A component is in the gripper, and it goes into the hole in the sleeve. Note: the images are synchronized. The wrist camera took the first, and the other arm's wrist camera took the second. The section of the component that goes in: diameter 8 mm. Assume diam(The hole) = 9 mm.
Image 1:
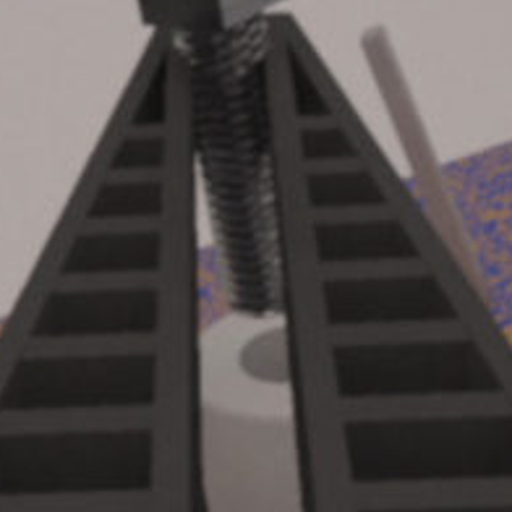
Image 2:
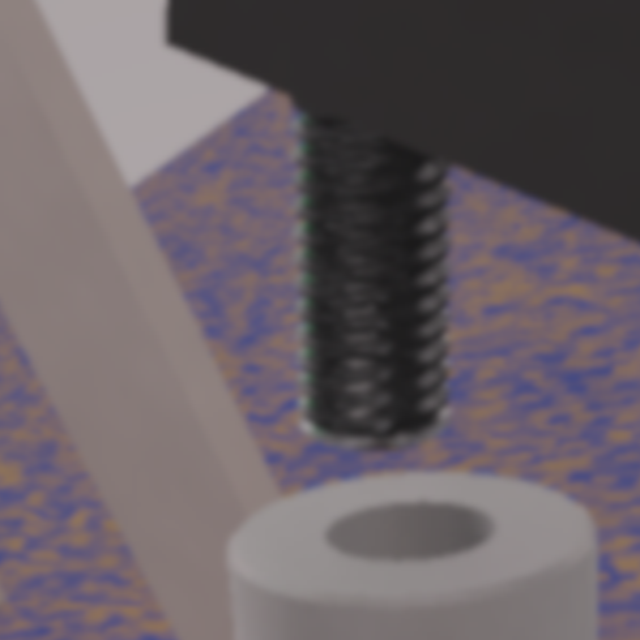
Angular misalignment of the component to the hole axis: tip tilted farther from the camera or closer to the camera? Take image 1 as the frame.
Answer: farther
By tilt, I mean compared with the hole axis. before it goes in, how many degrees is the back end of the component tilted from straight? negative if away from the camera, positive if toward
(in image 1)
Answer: +4°
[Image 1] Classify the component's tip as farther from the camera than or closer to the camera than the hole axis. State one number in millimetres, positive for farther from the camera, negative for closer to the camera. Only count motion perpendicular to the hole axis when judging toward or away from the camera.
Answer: 1.2
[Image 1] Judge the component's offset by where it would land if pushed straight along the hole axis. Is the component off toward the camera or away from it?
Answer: away
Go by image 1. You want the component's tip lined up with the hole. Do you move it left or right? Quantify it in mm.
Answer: 1.0 mm right
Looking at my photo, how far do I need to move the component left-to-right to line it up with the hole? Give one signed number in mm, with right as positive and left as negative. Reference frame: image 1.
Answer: +1.0 mm
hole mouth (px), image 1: (287, 353)
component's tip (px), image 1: (266, 293)
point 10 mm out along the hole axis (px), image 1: (273, 260)
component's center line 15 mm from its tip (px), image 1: (241, 153)
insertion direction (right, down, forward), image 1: [0.17, 0.91, 0.38]
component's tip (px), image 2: (374, 424)
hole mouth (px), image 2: (410, 530)
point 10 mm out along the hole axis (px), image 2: (401, 342)
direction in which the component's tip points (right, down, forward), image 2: [0.02, 0.87, 0.49]
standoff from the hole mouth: 5.9 mm
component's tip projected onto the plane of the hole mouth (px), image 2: (380, 533)
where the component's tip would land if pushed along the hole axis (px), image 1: (275, 347)
